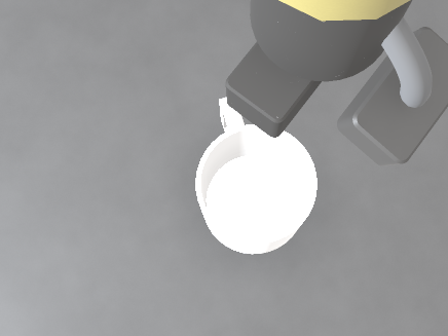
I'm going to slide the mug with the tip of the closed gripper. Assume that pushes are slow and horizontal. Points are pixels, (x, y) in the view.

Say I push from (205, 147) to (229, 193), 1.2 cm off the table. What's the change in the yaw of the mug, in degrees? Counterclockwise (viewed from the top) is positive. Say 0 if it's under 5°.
18
